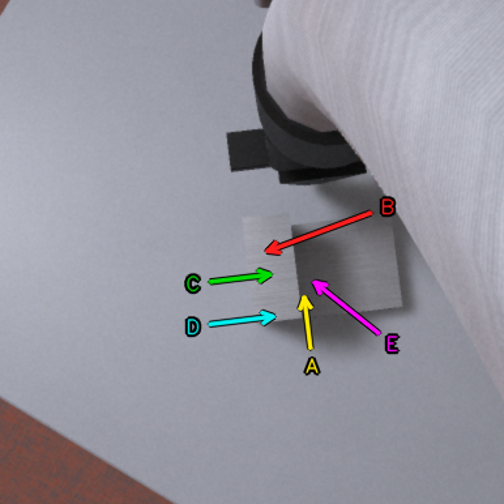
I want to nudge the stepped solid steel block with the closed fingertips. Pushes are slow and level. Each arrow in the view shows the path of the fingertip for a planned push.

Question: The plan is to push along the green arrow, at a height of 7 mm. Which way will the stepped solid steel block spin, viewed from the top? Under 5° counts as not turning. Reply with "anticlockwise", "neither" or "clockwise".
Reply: neither
